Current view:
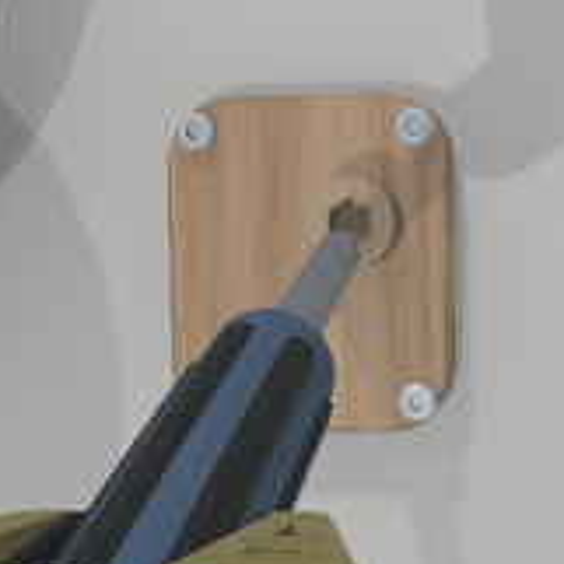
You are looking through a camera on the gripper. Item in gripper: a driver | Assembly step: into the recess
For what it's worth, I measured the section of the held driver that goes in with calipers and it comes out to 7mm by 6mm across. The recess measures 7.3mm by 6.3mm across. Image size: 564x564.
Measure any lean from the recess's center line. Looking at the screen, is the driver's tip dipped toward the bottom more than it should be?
No
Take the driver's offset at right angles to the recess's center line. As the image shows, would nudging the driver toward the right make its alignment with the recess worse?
No
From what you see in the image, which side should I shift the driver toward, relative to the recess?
The right
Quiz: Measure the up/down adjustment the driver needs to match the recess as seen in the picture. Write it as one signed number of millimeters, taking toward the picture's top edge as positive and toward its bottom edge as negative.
+4 mm
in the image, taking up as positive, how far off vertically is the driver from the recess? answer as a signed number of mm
-4 mm
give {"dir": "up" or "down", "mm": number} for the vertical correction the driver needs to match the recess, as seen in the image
{"dir": "up", "mm": 4}
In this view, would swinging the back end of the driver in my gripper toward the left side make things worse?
No
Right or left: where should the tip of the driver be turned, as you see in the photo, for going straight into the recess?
right
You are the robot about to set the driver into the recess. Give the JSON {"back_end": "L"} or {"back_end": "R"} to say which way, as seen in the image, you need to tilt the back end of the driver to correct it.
{"back_end": "L"}
